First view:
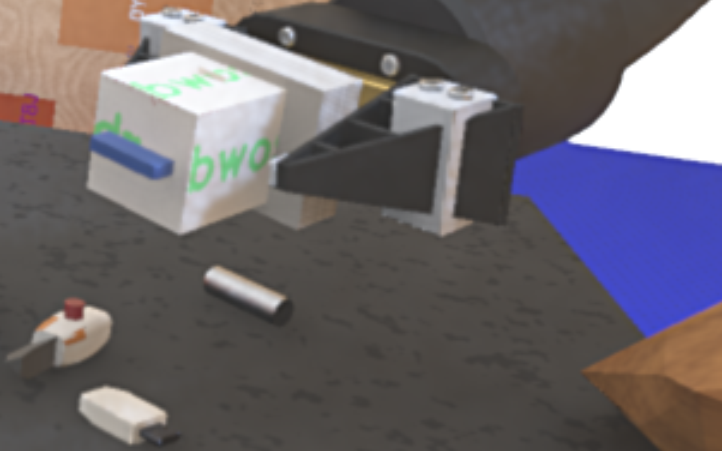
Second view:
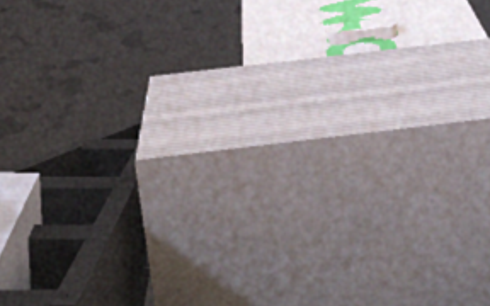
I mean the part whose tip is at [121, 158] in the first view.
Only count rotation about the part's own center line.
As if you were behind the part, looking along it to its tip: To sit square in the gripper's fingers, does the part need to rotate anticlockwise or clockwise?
clockwise

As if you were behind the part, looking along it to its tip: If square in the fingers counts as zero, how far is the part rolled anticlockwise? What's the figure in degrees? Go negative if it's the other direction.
5

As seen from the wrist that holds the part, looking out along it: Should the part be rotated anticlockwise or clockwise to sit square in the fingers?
clockwise
